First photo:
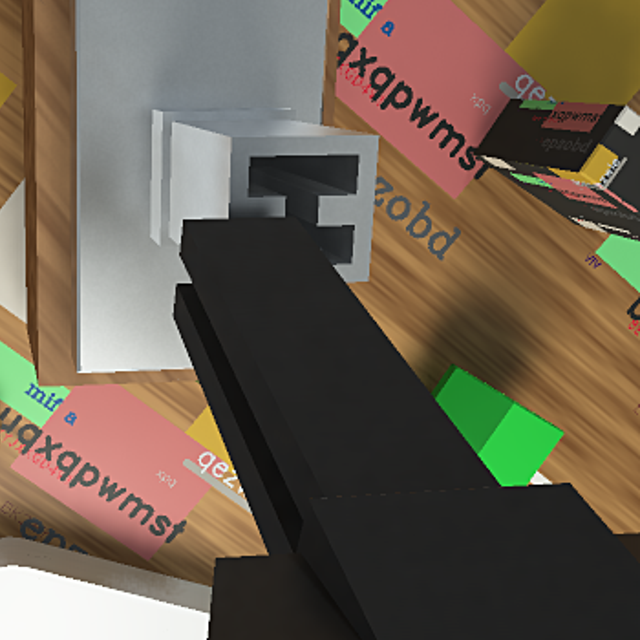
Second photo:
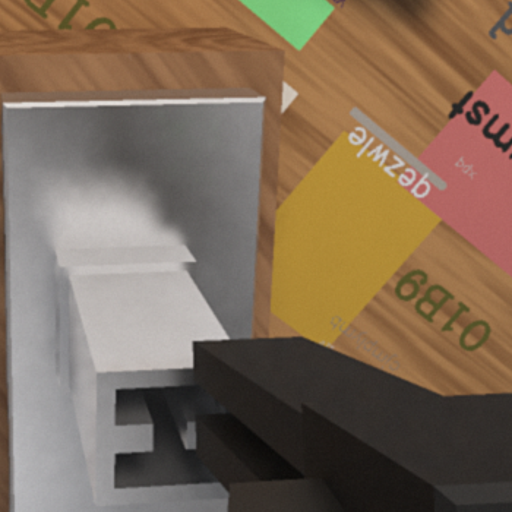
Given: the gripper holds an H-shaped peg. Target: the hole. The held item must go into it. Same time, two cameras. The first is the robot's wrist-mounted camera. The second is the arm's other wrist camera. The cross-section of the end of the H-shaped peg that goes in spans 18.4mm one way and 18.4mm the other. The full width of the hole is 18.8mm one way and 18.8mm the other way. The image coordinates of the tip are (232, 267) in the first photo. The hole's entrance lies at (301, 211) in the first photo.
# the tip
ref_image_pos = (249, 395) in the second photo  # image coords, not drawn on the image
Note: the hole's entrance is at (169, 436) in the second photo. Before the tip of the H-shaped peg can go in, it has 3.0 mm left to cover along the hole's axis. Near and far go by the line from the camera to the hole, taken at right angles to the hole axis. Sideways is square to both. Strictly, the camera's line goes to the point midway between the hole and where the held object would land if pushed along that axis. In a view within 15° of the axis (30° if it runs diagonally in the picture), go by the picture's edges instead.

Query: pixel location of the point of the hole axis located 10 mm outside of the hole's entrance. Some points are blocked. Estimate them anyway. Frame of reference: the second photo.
(183, 470)
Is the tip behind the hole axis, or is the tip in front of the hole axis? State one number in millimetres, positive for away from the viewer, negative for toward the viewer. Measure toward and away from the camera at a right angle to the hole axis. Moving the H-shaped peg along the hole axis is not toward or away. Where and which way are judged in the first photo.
-6
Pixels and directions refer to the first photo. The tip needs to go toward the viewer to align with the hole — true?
No
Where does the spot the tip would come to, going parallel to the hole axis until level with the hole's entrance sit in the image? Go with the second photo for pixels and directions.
(244, 386)
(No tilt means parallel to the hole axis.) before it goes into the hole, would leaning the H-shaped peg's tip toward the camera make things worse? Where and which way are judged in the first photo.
yes
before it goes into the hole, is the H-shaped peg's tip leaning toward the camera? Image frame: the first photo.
yes
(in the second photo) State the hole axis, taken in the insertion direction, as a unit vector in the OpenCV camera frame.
[-0.09, -0.25, 0.96]
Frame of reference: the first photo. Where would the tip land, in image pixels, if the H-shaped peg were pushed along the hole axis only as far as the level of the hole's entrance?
(227, 263)
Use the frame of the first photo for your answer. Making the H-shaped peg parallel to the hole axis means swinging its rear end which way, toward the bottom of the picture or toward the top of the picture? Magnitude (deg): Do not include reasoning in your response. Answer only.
Up, 14 deg
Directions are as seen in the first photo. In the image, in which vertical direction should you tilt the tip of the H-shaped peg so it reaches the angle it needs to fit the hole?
Down
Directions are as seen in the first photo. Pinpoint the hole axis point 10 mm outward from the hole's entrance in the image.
(325, 221)
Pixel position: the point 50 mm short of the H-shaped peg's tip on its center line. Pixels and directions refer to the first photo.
(354, 485)
